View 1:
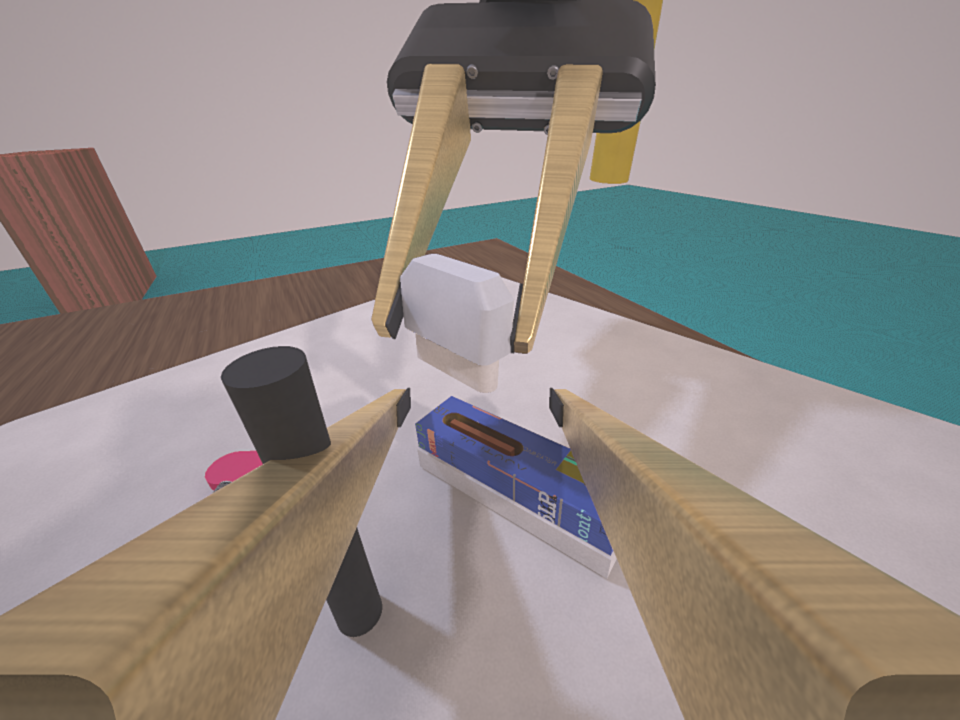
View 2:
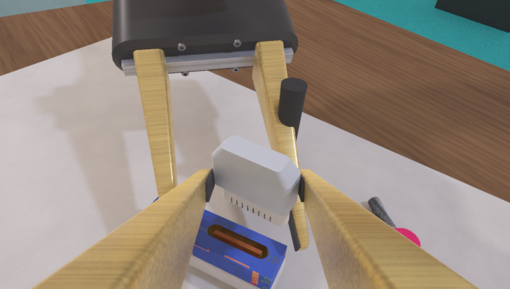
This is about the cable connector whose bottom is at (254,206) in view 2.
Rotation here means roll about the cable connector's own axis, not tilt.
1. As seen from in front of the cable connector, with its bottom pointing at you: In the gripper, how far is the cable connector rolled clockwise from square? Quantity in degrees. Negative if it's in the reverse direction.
-31
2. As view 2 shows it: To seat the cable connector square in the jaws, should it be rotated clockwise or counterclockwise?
counterclockwise
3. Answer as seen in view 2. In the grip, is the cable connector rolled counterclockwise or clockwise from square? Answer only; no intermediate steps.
clockwise
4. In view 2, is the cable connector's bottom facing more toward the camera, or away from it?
away
